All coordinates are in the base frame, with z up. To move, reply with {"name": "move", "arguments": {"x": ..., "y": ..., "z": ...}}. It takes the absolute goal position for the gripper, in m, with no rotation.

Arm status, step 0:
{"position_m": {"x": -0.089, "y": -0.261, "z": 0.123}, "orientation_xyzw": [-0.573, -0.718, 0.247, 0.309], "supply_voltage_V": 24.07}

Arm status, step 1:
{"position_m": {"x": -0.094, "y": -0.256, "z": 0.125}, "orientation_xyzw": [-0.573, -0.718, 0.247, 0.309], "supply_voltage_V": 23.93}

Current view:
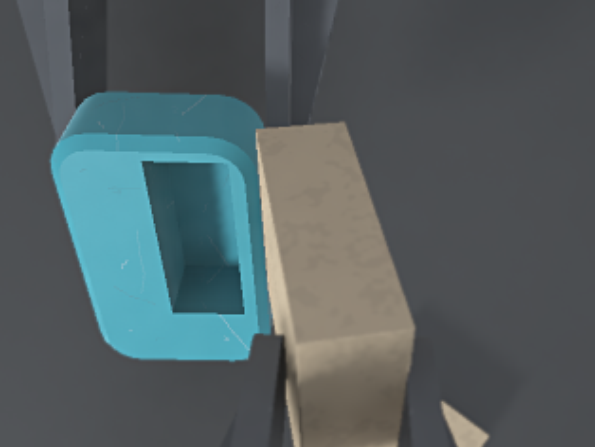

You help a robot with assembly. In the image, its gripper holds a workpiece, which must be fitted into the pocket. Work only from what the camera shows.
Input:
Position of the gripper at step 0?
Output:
{"x": -0.089, "y": -0.261, "z": 0.123}
